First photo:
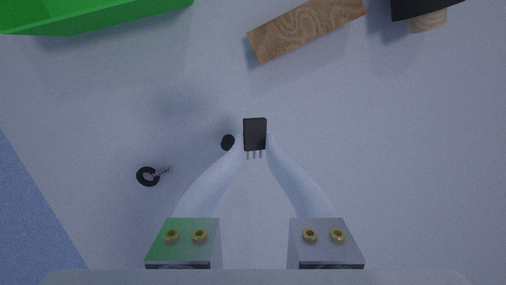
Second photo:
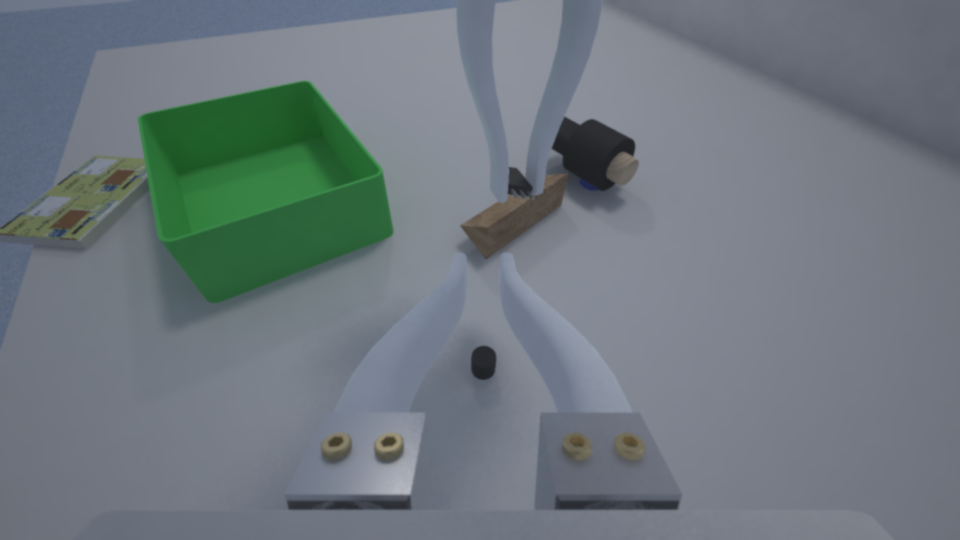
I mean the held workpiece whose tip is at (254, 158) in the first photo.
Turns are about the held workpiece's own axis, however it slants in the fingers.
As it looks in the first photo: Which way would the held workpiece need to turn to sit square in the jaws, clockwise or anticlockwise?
Clockwise
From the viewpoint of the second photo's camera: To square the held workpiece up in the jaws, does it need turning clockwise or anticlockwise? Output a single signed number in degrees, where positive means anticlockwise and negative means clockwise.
18
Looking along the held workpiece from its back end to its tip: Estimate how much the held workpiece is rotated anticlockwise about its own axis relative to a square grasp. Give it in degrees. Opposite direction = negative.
18
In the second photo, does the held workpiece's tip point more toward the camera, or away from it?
Toward
